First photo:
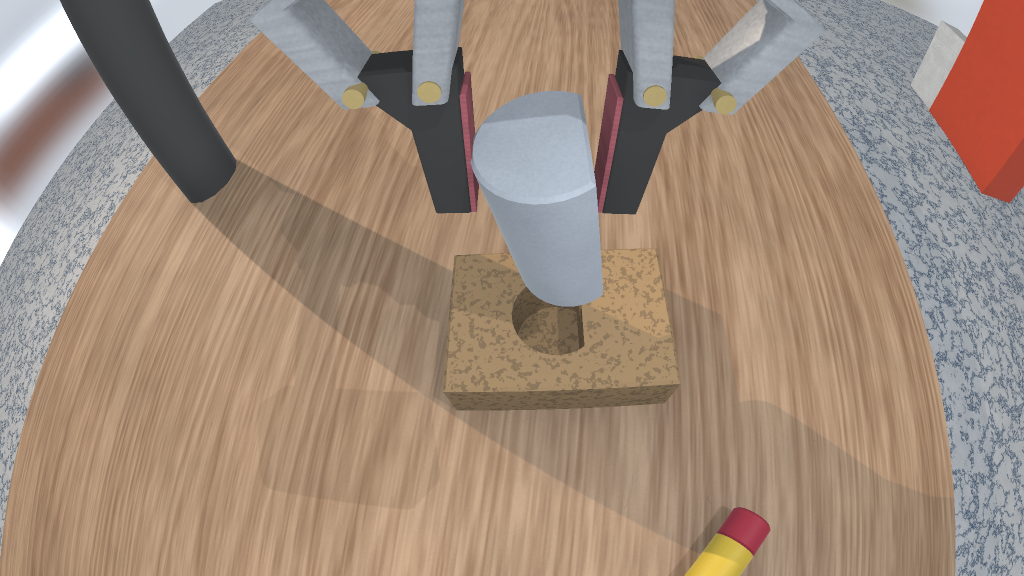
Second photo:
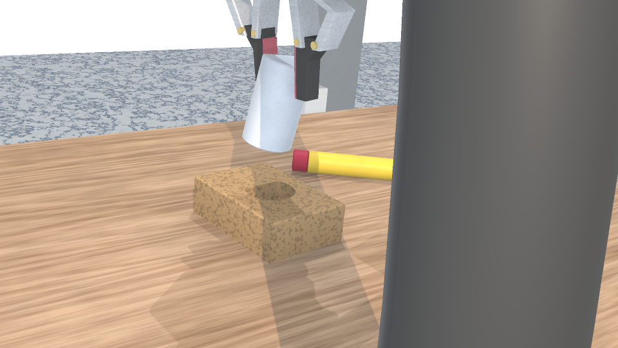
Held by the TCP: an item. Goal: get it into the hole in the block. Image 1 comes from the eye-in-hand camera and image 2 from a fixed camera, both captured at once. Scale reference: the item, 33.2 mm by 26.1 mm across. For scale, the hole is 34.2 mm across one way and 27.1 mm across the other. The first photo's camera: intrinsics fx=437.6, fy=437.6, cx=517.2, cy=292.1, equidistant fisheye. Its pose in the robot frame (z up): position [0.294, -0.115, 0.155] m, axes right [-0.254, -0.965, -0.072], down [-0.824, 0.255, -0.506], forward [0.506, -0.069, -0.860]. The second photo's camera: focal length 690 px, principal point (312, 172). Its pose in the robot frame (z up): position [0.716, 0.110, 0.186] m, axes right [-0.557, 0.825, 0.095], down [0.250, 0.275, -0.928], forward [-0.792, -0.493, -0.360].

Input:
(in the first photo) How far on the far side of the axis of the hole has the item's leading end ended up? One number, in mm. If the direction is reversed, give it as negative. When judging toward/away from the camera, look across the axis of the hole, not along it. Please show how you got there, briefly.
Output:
The first photo: leading end at (569, 259), hole at (556, 313)
The second photo: leading end at (266, 142), hole at (270, 189)
Let g be the gap along the axis, d the offset away from the first photo's camera, and s the offset to the right in the first photo
s ≈ 4.2 mm
In the first photo it looks 17.5 mm out along the axis: 0.46 g + 0.89 d - 0.02 s = 17.5
In the second photo it looks 30.8 mm out along the axis: 0.92 g - 0.22 d + 0.32 s = 30.8
Solving: g = 32.7 mm, d = 2.9 mm
=> 2.9

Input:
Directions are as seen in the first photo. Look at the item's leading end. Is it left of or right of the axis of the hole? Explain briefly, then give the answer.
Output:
Leading end at (569, 259), hole at (556, 313)
Gap along the axis ≈ 32.6 mm
Pushed straight in, it lands at (567, 307)
Its miss has a component of 10.9 px right
Scale that way ≈ 2.59 px/mm
Offset = 10.9 / 2.59 = 4.2 mm
=> right

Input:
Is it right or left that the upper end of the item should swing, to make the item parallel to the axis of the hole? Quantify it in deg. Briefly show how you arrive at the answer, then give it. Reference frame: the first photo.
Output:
Leading end at (569, 259)
50 mm back along its center line: (548, 159)
If it were straight, that would be at (574, 138)
The difference has a component of 25.5 px left
At about 4.36 px/mm, that's 25.5 / 4.36 = 5.8 mm
Its upper end leans asin(5.8 / 50) = 7° that way, so its leading end points right
=> 7° right

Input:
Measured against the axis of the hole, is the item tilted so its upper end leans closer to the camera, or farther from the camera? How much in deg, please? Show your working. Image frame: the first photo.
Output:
Leading end at (569, 259)
50 mm back along its center line: (548, 159)
If it were straight, that would be at (574, 138)
The difference has a component of 18.4 px closer to the camera
At about 2.8 px/mm, that's 18.4 / 2.8 = 6.6 mm
Its upper end leans asin(6.6 / 50) = 8° that way, so its leading end points farther from the camera
=> 8° closer
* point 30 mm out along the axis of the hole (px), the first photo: (556, 270)
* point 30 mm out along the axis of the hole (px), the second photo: (273, 147)
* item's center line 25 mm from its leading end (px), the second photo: (276, 107)
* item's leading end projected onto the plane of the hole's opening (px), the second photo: (263, 188)
